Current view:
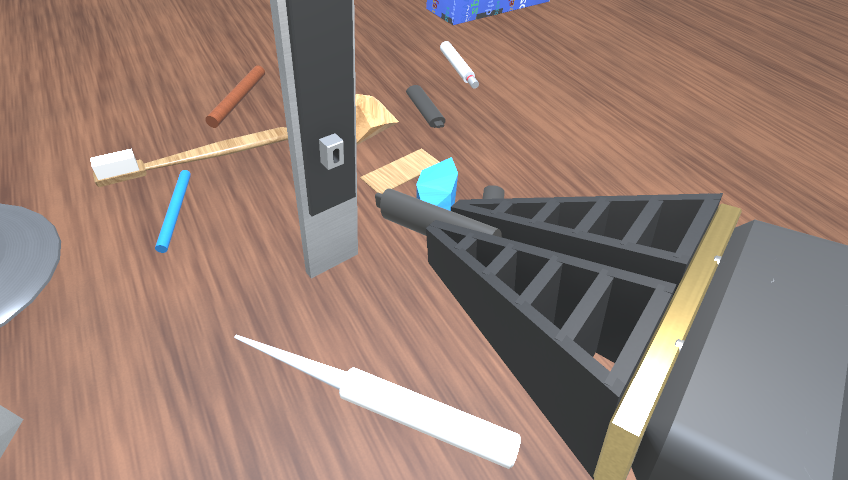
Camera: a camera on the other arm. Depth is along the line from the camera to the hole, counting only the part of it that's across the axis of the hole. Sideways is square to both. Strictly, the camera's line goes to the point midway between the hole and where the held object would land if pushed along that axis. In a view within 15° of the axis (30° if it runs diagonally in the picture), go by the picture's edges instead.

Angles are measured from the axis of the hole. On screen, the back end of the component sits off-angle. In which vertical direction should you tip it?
Down
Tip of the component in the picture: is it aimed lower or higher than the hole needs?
lower
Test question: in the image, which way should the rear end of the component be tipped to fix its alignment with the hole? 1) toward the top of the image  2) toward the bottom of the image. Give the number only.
2
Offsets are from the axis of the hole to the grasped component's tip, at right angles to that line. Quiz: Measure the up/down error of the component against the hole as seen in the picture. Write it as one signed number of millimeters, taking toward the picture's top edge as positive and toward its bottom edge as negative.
-1 mm
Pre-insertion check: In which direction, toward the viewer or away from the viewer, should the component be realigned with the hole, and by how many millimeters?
Toward the viewer, 1 mm
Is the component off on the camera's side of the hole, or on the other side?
the other side
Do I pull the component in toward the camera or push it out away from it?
Pull it in toward the camera, 1 mm.
